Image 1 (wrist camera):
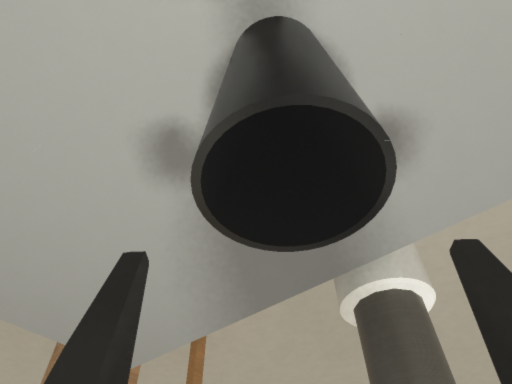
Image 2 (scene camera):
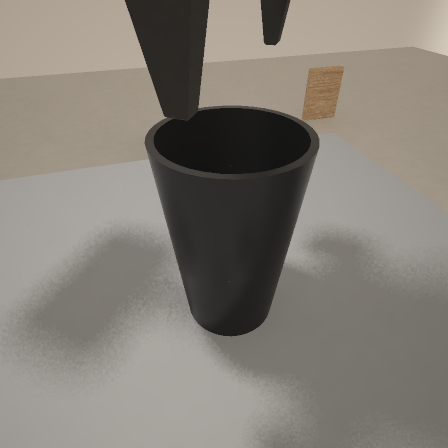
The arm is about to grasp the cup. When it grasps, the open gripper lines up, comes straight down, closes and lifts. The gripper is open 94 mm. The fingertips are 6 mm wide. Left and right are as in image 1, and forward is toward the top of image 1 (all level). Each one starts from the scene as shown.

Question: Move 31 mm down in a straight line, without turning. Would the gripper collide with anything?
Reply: No.

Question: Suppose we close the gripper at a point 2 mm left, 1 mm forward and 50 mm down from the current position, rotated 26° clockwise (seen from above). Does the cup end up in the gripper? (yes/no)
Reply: yes

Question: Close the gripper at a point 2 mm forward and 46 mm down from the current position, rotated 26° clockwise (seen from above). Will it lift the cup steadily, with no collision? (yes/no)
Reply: yes

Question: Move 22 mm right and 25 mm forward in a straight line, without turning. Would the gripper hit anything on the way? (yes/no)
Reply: no

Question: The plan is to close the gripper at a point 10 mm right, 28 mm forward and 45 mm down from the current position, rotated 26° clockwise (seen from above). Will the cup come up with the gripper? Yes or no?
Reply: No

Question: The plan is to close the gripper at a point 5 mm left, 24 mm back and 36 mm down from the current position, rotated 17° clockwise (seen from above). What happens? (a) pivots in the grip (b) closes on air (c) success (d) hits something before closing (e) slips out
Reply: e

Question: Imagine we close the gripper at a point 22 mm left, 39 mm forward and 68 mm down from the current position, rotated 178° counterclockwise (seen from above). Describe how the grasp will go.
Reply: A finger catches its edge, and pushes it aside.

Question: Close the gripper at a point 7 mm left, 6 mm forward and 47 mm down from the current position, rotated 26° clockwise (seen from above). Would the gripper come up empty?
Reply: No.

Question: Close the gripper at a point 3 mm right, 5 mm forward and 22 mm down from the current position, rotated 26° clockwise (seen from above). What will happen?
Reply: The fingers miss it, and close on air.

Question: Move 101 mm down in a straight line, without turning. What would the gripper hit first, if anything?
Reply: The cup

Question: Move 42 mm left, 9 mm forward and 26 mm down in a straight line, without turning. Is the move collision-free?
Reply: Yes.

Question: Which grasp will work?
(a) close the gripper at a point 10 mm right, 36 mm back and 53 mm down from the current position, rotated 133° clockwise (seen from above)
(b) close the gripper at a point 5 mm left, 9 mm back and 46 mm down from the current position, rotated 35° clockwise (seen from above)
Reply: (b)

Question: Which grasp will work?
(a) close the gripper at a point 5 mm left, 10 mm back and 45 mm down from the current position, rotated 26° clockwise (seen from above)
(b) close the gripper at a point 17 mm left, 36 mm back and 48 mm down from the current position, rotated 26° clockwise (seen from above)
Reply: (a)
